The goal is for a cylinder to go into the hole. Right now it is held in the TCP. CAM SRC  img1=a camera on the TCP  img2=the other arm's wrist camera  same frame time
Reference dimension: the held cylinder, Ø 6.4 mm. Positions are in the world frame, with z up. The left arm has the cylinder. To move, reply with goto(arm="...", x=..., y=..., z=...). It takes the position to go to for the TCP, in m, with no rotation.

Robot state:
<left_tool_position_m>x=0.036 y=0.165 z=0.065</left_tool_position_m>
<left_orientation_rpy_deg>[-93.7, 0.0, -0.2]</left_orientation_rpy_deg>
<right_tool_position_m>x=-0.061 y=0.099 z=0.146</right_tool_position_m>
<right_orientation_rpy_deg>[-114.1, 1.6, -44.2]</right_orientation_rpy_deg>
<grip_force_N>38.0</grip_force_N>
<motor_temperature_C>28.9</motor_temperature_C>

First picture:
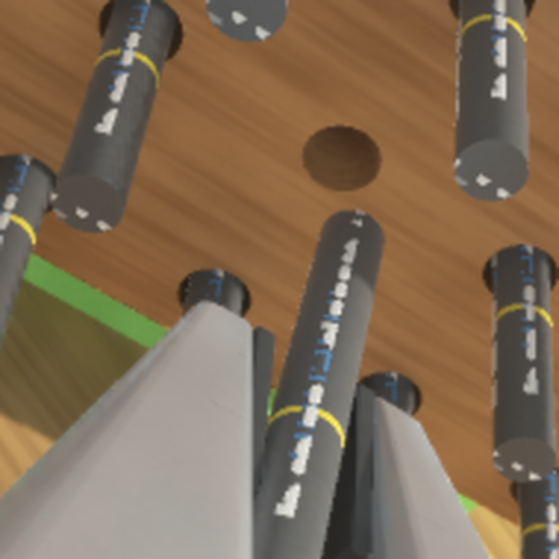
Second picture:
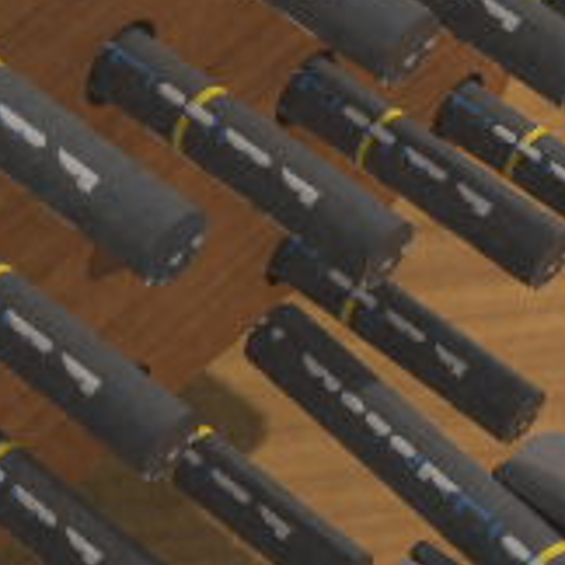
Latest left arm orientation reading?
[-93.7, 0.0, -0.2]
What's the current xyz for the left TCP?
x=0.036 y=0.165 z=0.065
